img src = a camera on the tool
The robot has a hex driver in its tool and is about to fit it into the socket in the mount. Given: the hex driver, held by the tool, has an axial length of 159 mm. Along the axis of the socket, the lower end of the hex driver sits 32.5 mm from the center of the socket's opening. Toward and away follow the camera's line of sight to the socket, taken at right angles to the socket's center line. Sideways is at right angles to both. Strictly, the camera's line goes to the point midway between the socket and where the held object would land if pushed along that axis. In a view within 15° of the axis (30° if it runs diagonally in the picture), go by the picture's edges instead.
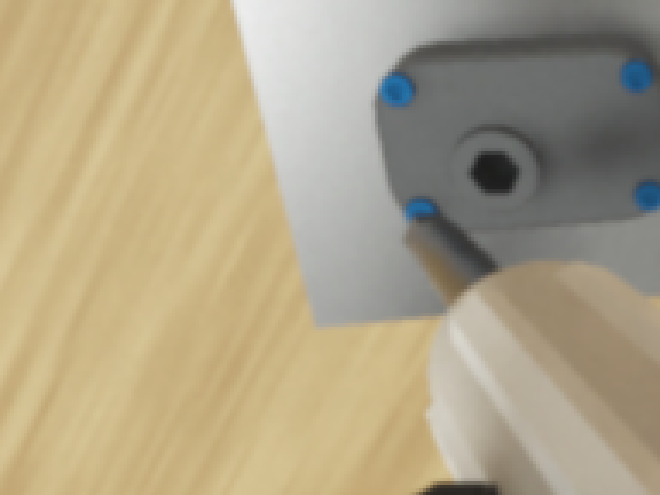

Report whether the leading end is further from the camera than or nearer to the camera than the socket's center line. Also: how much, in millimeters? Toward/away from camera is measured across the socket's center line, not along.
further, 4.2 mm

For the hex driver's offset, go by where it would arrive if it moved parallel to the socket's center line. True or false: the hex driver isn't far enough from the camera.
False

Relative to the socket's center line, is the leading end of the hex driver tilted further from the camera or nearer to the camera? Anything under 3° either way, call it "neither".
further

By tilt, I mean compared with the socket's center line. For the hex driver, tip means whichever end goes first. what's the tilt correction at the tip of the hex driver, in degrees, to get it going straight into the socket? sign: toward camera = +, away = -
+15°
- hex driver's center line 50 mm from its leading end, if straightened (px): x=375, y=361
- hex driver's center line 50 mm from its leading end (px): x=486, y=300

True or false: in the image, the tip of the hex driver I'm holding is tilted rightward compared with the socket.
False
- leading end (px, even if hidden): x=430, y=236
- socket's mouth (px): x=495, y=172
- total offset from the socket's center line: 7.6 mm
